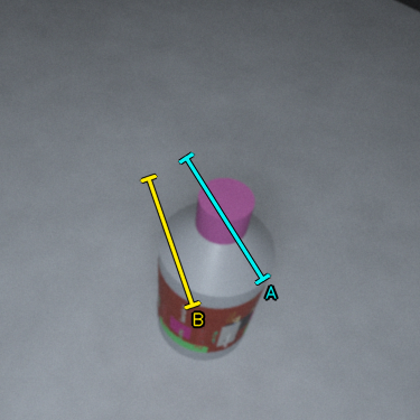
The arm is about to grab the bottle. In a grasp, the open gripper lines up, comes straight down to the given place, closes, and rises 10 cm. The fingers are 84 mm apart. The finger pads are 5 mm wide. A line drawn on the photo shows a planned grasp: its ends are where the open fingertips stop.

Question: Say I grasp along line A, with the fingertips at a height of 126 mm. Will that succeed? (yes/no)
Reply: yes
